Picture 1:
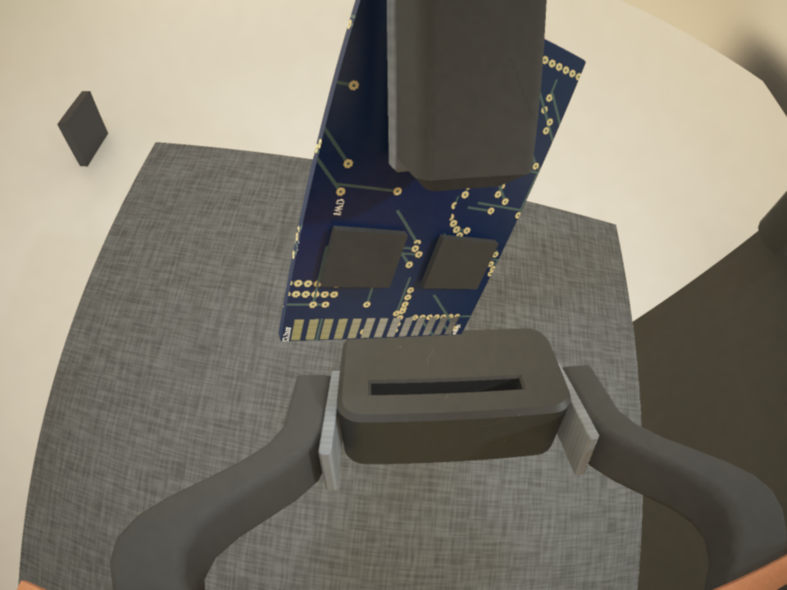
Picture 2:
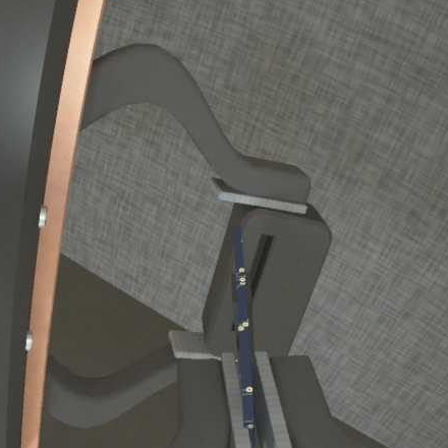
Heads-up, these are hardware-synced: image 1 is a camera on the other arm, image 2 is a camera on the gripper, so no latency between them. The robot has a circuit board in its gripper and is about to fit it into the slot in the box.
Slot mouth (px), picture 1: (447, 385)
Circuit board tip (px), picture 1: (377, 335)
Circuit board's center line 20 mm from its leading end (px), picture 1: (422, 212)
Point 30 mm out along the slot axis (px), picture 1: (460, 252)
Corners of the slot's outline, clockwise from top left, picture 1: (370, 381), (519, 376), (523, 387), (370, 393)
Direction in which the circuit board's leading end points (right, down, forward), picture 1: [-0.29, 0.79, 0.55]
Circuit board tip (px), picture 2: (240, 276)
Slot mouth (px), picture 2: (252, 286)
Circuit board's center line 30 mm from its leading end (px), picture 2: (247, 391)
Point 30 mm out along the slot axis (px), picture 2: (271, 351)
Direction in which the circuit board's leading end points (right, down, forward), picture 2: [0.03, -0.70, 0.71]
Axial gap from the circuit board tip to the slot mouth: 22 mm
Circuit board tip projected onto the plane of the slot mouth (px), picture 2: (229, 236)
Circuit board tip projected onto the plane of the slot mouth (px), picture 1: (382, 427)

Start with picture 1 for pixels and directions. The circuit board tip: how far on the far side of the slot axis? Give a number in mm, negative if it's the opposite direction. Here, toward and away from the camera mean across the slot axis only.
-11

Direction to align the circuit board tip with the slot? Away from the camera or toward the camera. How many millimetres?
Away, 11 mm

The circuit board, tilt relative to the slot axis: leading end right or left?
Left

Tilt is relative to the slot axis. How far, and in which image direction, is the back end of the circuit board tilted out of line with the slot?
17.1° to the right

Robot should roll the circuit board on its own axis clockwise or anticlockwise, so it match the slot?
clockwise

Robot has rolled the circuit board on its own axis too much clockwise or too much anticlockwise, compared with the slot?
anticlockwise

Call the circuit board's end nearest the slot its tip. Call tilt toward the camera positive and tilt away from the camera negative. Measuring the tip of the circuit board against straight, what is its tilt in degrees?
+2.0°

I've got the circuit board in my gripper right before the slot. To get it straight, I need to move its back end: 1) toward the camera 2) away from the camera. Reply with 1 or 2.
1

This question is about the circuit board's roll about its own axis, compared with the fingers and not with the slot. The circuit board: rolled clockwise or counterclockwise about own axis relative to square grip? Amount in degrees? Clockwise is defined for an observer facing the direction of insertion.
Counterclockwise, 7.6°

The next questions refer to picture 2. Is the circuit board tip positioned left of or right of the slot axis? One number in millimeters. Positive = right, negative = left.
-2

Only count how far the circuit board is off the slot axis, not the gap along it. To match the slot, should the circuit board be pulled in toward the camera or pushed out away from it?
Pushed out
